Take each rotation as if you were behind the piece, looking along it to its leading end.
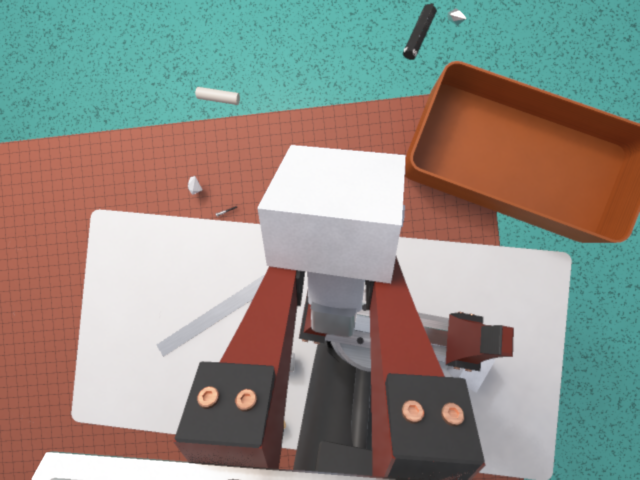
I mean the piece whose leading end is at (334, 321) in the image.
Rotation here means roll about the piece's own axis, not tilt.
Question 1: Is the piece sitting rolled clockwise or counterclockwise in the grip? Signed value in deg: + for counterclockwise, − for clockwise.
-8

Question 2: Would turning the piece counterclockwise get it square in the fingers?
yes
